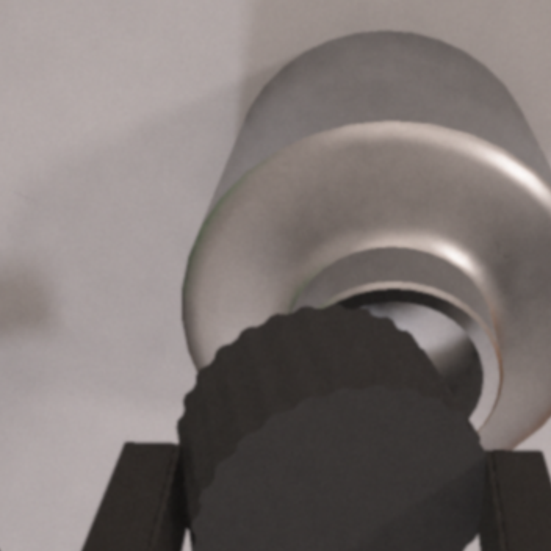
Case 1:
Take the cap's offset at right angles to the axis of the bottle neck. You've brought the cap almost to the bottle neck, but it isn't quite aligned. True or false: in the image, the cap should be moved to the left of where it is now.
False

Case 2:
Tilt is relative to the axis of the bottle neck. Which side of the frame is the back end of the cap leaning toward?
Right

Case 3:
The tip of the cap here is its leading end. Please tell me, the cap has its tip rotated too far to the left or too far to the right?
Too far to the left.

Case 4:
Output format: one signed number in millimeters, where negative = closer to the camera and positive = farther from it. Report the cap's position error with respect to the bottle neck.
-0.6

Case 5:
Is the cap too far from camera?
No
